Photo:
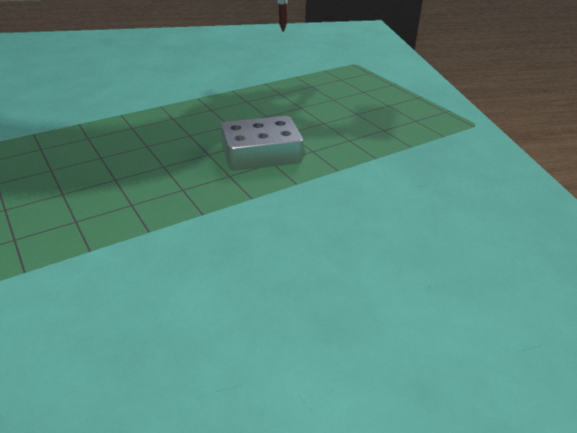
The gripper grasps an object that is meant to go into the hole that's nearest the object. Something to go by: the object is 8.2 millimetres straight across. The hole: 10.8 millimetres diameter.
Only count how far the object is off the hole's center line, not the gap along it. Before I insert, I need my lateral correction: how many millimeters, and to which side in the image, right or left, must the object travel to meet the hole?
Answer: 2 mm, left
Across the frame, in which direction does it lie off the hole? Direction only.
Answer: right
